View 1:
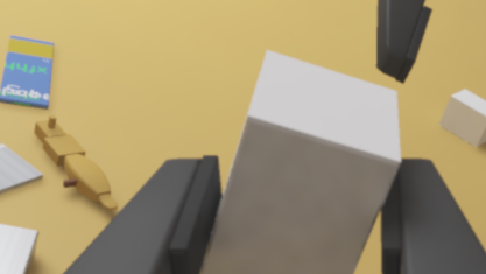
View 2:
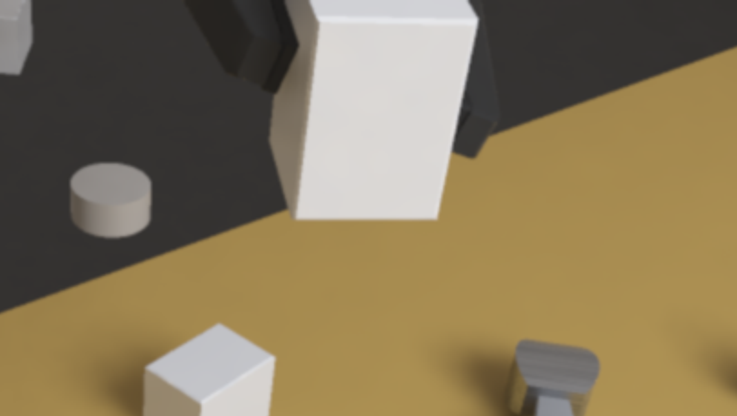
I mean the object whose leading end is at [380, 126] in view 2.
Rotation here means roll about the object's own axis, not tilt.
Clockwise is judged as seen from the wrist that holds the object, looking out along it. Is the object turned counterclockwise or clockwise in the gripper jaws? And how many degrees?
19° clockwise
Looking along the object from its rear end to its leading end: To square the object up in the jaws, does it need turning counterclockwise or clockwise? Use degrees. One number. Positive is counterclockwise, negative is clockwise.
19
